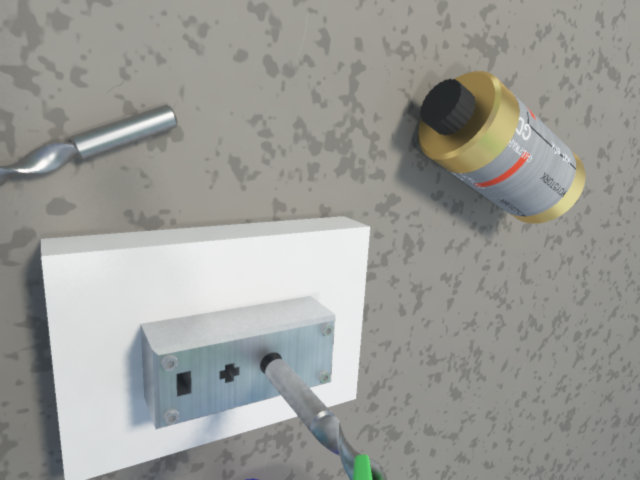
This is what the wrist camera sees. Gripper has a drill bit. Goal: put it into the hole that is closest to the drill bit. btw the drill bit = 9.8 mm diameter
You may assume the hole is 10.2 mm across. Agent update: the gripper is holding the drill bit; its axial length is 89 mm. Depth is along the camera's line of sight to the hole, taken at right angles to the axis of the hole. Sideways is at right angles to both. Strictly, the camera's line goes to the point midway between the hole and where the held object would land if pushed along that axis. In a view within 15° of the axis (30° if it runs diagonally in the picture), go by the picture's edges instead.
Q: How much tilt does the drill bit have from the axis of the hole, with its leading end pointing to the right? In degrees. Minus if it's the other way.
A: 0
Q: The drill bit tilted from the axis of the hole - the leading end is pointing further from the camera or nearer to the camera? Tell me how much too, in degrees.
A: 0°
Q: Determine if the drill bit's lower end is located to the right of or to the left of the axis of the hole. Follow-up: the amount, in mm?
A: 0 mm
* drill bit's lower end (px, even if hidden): (275, 368)
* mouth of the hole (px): (271, 363)
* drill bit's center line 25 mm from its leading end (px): (303, 401)
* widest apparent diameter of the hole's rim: 25 px
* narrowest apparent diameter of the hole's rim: 19 px
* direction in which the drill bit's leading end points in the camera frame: [-0.49, -0.25, 0.83]
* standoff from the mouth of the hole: 5 mm
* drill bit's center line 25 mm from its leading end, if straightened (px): (303, 401)
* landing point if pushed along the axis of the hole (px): (270, 363)
